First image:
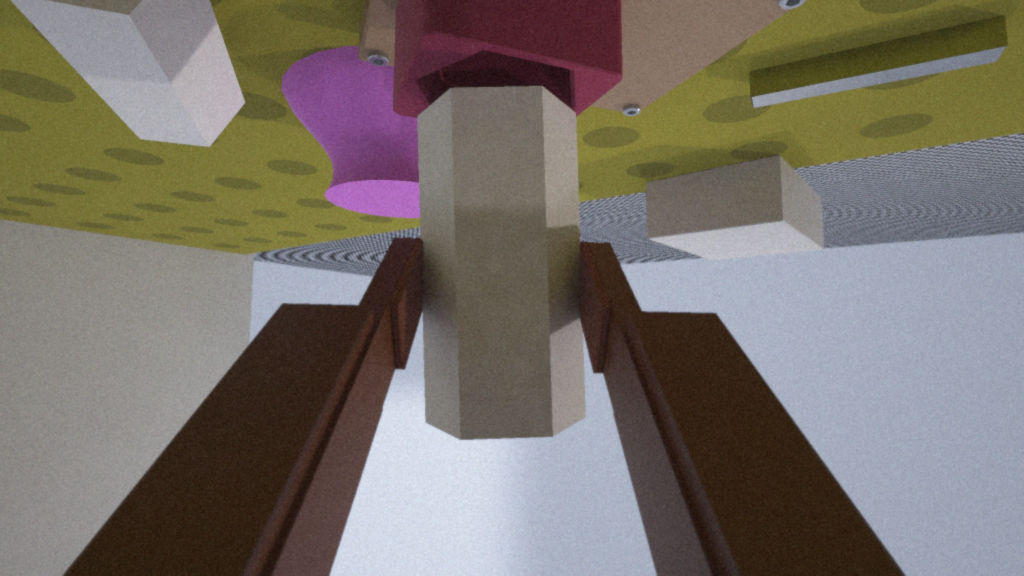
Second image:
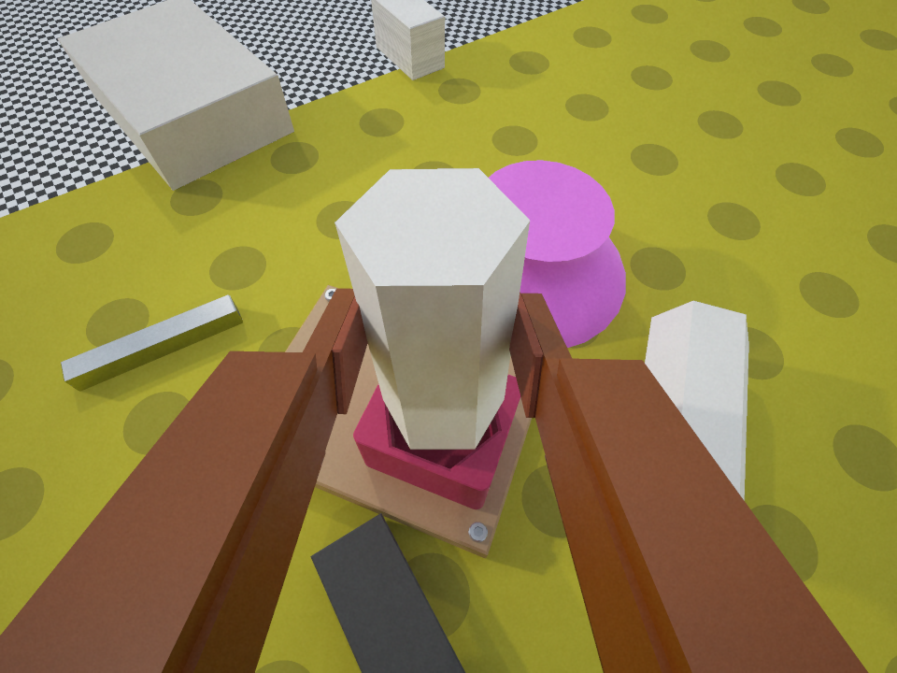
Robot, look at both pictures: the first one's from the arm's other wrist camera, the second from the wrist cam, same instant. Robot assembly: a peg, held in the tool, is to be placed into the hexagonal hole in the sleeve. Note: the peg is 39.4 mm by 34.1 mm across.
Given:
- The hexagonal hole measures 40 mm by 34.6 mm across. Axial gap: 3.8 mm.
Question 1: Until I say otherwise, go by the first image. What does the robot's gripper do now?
Swing the peg's tail end 2° left and 5° toward the camera, pivoting on its tip. Turn it 21° clockwise, as seen from its tail end. Move the peg 0.7 mm right and 1.6 mm toward the camera. Then slide it straight in.
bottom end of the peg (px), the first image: (497, 114)
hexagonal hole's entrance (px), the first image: (500, 97)
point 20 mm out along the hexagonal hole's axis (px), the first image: (499, 176)
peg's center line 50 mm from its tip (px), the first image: (502, 316)
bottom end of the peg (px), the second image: (443, 399)
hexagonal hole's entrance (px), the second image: (441, 408)
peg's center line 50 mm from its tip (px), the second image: (437, 301)
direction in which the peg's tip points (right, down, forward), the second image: [0.02, 0.58, 0.82]
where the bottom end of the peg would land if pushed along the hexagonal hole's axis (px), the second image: (443, 404)
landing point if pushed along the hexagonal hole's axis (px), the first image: (497, 100)
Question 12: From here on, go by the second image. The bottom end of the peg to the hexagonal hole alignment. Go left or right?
left
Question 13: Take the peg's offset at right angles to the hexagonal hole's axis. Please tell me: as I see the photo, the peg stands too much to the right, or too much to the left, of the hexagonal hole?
Too much to the right
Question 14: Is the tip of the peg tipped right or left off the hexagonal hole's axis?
right
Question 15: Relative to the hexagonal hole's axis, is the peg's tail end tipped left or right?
left
